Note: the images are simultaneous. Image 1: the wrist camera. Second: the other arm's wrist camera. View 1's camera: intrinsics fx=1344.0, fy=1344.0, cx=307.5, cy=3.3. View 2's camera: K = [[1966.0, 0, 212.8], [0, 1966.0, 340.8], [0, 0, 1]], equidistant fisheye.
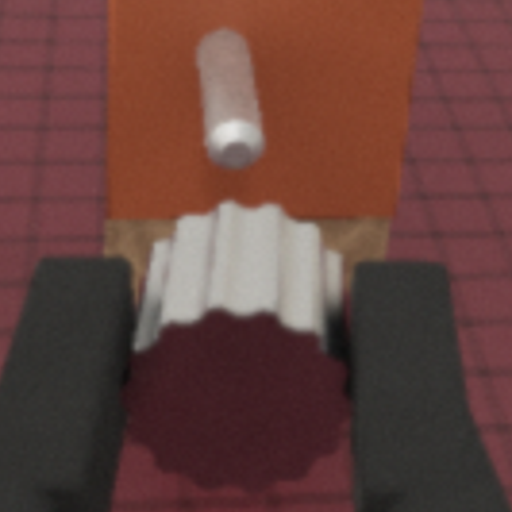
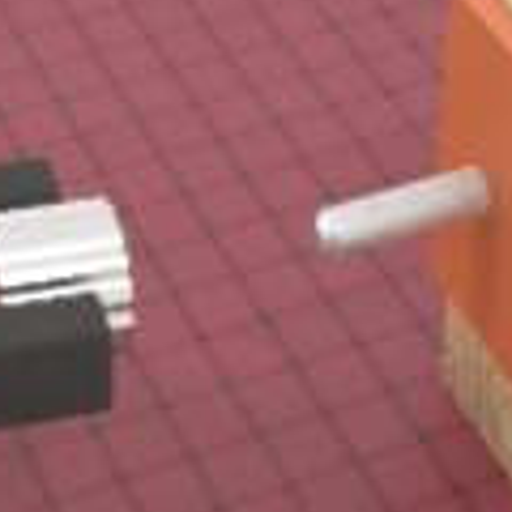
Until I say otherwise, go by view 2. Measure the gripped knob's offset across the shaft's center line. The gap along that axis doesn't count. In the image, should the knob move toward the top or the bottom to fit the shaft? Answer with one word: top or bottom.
bottom
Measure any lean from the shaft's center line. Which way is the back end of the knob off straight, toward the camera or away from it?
Away from the camera, by 3°.
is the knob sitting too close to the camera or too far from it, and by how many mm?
too close to the camera, 0.9 mm
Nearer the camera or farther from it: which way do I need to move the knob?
Farther from it.
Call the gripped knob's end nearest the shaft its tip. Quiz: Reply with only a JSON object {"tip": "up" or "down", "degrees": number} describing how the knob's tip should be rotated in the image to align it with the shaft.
{"tip": "up", "degrees": 8}
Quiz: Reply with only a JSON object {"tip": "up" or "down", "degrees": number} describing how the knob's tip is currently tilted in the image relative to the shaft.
{"tip": "down", "degrees": 8}
